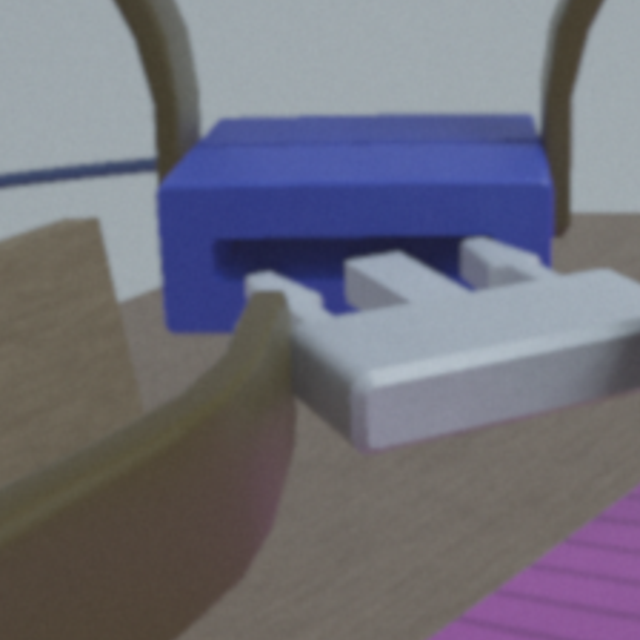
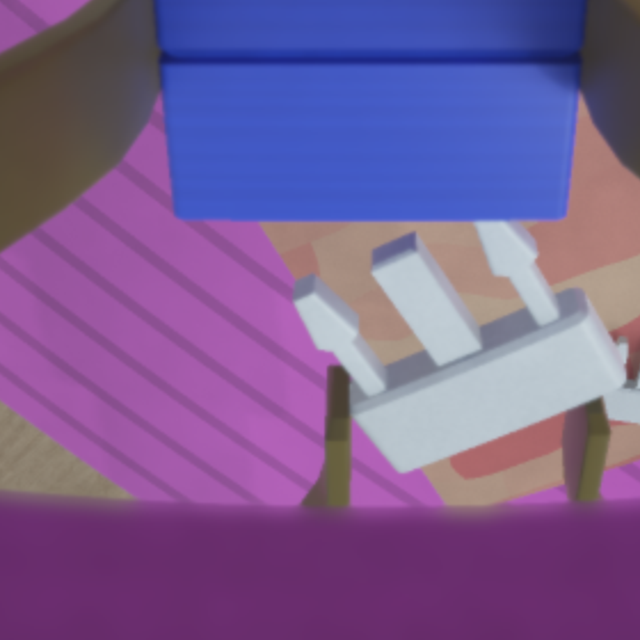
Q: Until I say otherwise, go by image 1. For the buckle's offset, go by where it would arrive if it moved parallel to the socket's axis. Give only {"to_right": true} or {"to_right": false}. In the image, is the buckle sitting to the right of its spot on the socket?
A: {"to_right": true}

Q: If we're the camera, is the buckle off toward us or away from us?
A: toward us

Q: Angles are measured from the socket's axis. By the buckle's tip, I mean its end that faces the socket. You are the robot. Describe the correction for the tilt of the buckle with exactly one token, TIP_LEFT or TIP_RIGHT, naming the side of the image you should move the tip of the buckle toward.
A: TIP_RIGHT

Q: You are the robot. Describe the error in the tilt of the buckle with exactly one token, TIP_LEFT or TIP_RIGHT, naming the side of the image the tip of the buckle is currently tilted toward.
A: TIP_LEFT

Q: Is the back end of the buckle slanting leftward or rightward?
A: It slants rightward.
